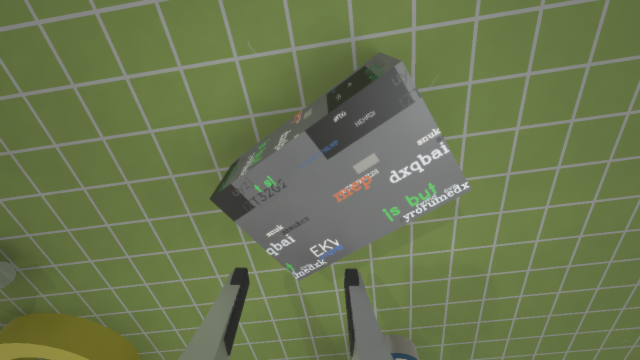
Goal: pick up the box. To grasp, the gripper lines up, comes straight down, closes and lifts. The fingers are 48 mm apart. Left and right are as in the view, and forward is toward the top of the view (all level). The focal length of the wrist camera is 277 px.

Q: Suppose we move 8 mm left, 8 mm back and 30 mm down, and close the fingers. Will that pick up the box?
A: No

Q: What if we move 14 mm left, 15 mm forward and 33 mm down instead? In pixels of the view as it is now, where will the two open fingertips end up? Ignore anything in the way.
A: (234, 212) and (316, 213)

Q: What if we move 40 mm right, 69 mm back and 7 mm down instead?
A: (326, 342) and (400, 342)
